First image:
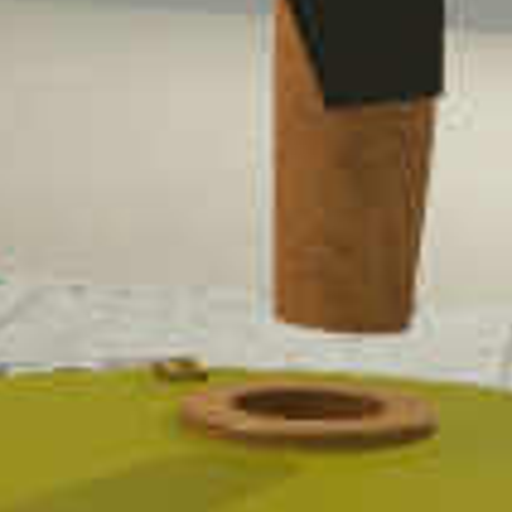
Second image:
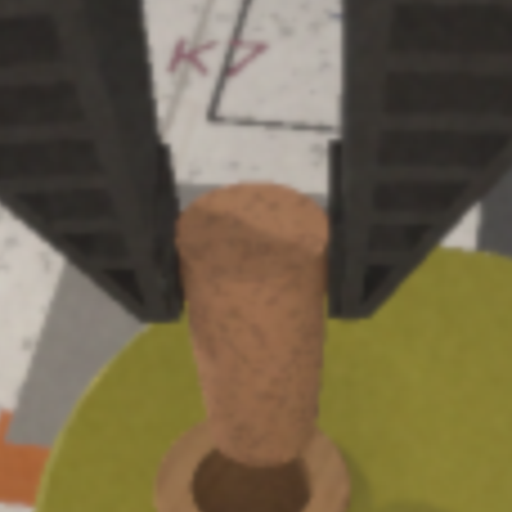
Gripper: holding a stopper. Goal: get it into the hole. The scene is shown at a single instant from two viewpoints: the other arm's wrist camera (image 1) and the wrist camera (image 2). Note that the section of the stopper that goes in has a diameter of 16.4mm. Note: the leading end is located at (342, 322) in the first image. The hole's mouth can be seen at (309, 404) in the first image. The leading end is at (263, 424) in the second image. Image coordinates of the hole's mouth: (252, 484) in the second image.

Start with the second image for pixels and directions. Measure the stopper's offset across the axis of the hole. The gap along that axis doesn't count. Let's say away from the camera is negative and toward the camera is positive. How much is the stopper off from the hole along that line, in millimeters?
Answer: -3.2 mm
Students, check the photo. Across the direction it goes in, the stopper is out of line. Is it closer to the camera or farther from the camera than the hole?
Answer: Farther
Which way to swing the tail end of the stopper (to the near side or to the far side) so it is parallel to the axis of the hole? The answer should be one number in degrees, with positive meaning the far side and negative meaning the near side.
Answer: -3
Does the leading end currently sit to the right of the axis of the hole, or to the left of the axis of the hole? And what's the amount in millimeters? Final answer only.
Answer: 2.1 mm right
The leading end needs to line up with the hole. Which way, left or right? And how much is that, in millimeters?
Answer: 2.1 mm left
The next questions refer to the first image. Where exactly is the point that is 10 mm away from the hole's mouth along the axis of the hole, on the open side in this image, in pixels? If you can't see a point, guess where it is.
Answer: (309, 314)
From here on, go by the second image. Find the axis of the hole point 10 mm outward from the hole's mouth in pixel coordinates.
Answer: (249, 442)
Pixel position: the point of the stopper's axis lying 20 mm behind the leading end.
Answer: (257, 320)
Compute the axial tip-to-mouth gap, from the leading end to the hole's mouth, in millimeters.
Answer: 9.6
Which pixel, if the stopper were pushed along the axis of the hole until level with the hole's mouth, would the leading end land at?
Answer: (265, 464)
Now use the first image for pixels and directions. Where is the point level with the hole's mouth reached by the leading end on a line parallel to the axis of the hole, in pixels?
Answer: (342, 409)
